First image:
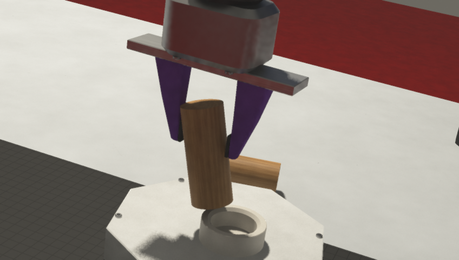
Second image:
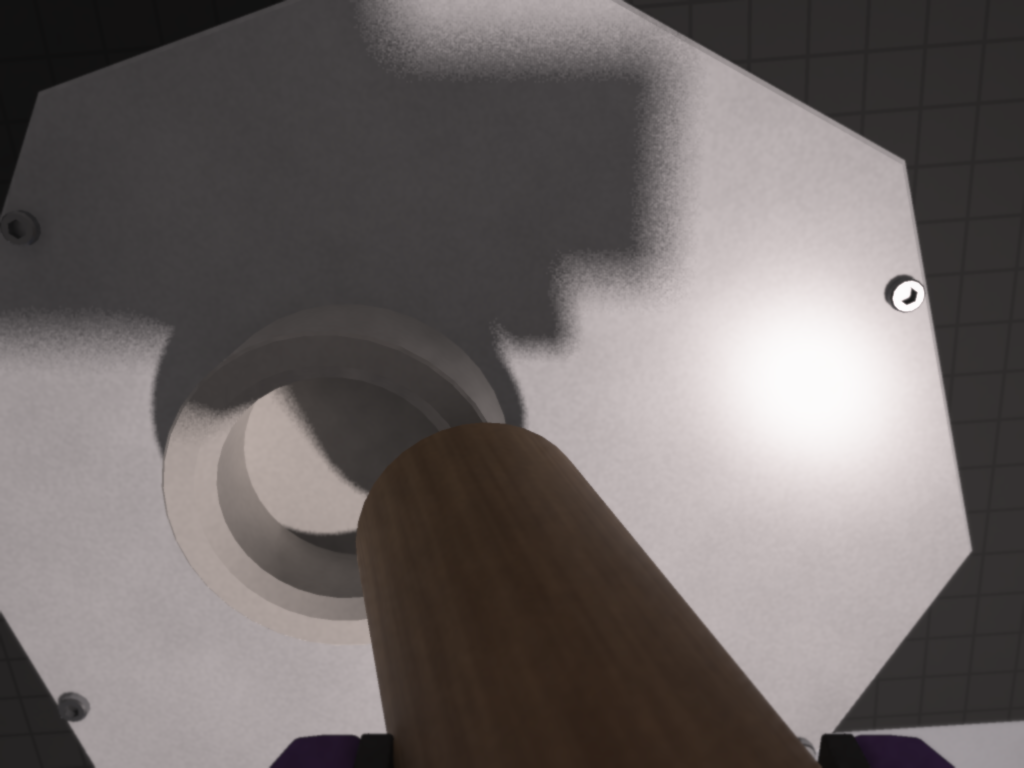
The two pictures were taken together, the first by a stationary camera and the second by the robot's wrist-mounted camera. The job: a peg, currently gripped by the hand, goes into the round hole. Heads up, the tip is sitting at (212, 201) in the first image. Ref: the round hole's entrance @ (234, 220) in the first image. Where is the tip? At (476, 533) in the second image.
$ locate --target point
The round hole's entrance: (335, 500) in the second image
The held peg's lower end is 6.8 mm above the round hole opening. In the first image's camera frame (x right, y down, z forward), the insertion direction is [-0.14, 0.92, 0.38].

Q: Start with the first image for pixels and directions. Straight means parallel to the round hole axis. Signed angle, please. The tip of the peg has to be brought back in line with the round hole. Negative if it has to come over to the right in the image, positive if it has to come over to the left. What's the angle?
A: 14°

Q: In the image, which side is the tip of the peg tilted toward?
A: Right

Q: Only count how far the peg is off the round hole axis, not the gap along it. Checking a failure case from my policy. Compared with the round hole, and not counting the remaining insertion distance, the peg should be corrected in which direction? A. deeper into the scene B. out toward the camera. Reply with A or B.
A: B

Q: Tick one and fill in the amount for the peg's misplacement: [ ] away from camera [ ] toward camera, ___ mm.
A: Away from camera, 7 mm

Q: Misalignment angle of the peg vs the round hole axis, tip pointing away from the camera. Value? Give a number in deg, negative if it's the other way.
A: -6

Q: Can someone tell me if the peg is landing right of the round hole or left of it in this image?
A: It's landing left of it.

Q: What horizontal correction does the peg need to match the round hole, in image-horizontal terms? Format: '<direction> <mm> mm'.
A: right 15 mm
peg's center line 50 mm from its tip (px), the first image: (203, 125)
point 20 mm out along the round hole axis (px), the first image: (238, 191)
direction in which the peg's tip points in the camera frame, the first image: [0.09, 0.96, 0.27]
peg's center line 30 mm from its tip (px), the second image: (560, 716)
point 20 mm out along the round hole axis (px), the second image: (293, 593)
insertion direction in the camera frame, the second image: [0.00, -0.32, 0.95]
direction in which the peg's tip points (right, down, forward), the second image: [-0.26, -0.31, 0.92]
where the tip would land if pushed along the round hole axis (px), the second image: (478, 506)
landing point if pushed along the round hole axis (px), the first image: (210, 210)

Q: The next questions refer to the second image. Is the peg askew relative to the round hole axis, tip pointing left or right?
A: left

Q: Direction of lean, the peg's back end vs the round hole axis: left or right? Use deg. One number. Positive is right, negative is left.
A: 14
